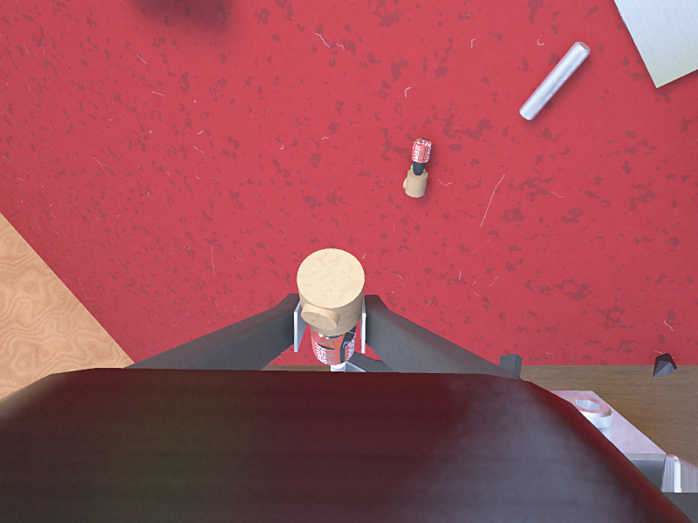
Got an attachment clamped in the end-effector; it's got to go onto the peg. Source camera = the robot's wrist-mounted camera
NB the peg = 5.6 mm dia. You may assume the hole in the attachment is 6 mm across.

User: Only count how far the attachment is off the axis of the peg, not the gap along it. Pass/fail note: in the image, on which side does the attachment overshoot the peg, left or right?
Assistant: Left
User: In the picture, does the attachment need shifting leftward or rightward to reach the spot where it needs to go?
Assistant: It needs shifting rightward.
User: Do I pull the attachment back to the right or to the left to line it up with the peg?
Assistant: right
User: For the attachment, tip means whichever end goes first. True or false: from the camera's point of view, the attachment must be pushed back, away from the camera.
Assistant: True
